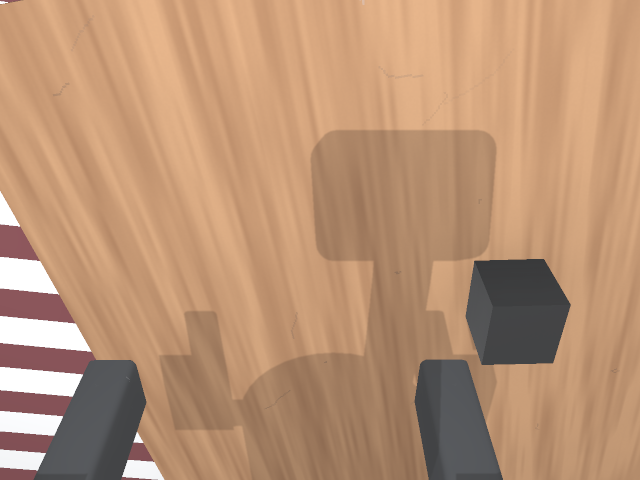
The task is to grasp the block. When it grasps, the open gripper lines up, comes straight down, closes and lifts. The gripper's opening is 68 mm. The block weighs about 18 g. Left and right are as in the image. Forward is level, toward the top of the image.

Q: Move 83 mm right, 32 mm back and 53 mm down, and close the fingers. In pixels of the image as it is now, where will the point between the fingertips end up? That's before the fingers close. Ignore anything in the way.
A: (520, 325)

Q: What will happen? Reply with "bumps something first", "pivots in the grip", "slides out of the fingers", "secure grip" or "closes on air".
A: secure grip

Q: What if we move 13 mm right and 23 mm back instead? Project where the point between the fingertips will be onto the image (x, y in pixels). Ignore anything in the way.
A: (330, 438)

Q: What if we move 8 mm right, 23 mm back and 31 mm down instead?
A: (313, 355)

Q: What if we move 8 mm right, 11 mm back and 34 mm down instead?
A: (312, 319)

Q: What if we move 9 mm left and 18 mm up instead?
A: (234, 444)

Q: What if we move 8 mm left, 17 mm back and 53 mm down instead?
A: (266, 293)

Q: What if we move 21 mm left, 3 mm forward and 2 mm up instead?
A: (190, 379)

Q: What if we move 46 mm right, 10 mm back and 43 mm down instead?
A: (429, 299)

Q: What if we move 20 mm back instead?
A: (282, 430)
